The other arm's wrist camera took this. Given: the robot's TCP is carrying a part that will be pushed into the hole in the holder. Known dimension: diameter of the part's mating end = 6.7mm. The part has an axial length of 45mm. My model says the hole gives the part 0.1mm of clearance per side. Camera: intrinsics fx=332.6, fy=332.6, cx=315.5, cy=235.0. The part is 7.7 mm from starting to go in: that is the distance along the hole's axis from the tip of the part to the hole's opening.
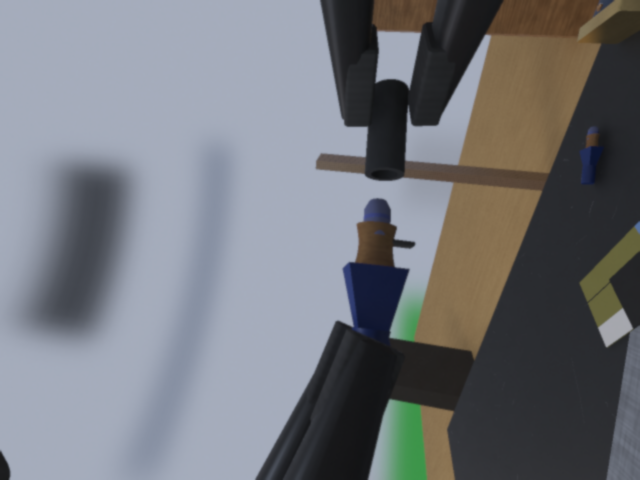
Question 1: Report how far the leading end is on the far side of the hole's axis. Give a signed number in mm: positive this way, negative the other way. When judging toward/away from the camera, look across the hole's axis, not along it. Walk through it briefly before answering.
Leading end at [378, 201], hole at [384, 174]
Gap along the axis ≈ 7.7 mm
Pushed straight in, it lands at [379, 172]
Its miss has a component of 2.0 px towards the camera
Scale that way ≈ 1.34 px/mm
Offset = 2.0 / 1.34 = 1.5 mm
Final answer: -1.5
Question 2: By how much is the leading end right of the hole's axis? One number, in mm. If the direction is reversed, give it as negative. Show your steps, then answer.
Leading end at [378, 201], hole at [384, 174]
Gap along the axis ≈ 7.7 mm
Pushed straight in, it lands at [379, 172]
Its miss has a component of 4.5 px left
Scale that way ≈ 3.92 px/mm
Offset = 4.5 / 3.92 = 1.1 mm
Final answer: -1.1
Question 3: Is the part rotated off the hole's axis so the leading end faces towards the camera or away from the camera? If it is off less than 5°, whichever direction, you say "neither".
away
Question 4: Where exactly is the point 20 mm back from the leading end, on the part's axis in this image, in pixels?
[373, 279]
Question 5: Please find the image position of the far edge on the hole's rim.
[383, 179]
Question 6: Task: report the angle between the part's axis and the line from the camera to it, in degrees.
68
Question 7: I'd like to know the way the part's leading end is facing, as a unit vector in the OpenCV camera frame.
[0.10, -0.96, 0.27]
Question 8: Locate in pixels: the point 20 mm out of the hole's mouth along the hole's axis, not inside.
[379, 250]
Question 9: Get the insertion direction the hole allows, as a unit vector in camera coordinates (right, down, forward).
[0.09, -0.98, 0.15]
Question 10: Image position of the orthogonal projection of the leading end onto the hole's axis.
[382, 203]
